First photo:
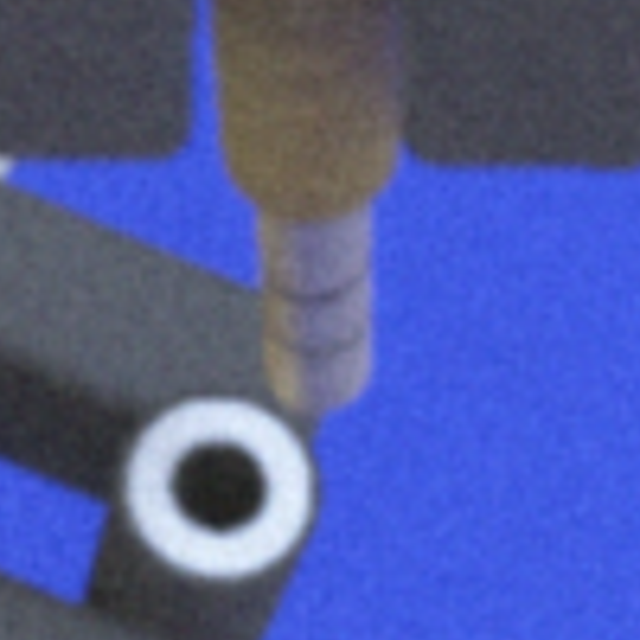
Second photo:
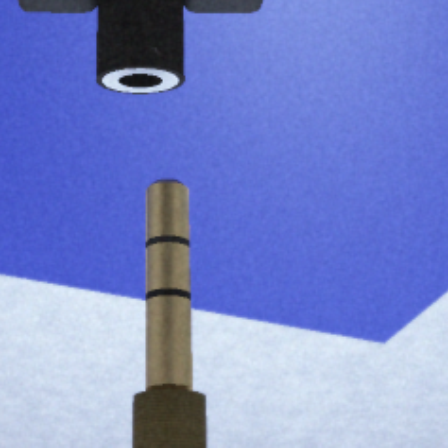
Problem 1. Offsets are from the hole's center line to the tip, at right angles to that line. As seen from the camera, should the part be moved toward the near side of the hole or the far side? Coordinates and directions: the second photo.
near
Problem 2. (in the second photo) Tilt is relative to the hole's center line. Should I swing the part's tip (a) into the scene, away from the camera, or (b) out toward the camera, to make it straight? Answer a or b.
b
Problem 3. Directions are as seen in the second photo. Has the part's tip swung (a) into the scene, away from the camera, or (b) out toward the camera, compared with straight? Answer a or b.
a
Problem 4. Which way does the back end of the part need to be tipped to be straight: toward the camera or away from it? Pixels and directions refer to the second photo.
The back end needs to be tipped away from the camera.
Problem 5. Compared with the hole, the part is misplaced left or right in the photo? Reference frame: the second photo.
Right
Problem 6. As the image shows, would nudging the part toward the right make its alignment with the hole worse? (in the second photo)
Yes
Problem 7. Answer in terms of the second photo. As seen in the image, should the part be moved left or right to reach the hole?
Left
